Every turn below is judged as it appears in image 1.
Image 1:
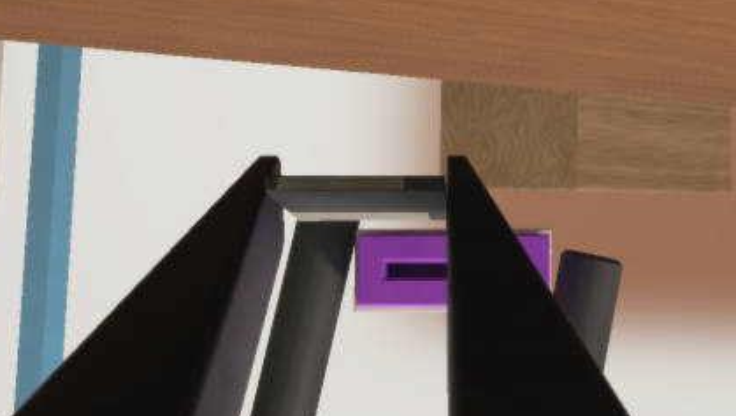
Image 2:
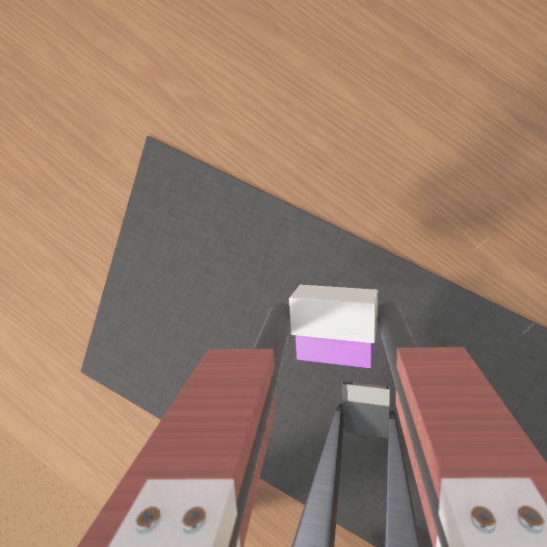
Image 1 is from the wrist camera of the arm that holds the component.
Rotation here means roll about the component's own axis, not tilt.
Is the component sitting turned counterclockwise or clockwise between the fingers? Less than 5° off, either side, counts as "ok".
ok
